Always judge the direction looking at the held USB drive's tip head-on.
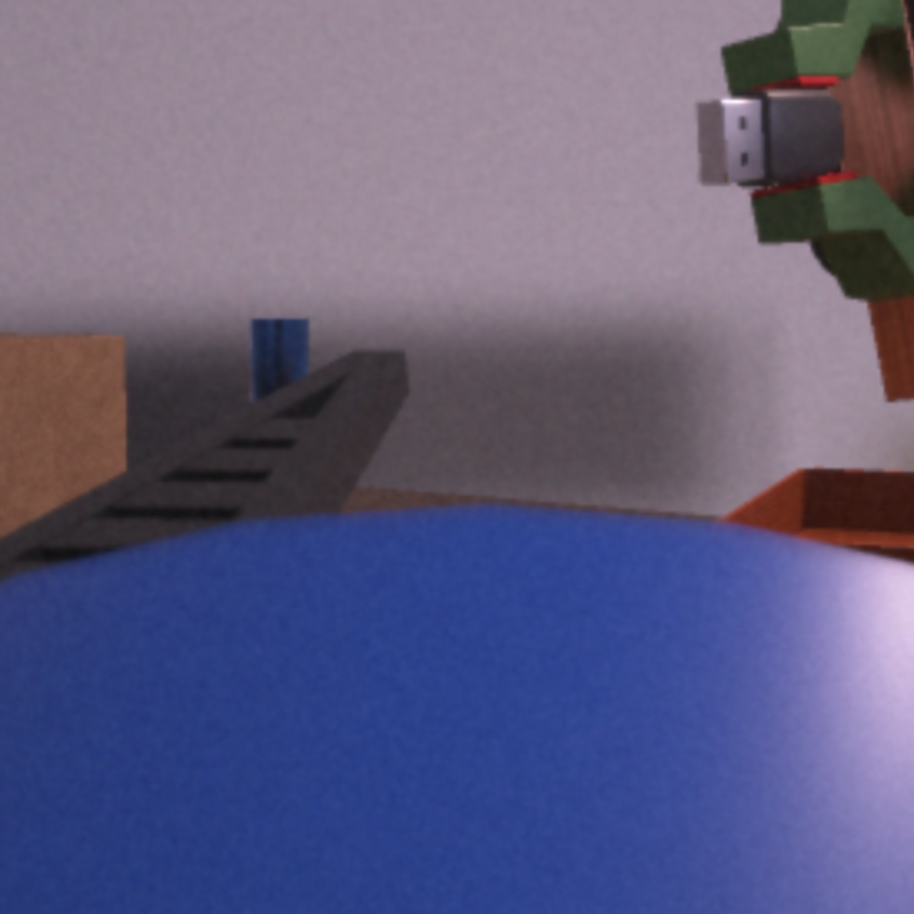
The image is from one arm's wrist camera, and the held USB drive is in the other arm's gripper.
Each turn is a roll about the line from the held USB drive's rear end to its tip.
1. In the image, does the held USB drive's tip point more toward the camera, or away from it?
Toward
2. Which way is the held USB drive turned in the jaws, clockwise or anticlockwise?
Clockwise
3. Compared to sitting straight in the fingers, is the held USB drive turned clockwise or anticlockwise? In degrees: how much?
Clockwise, 9.7 degrees
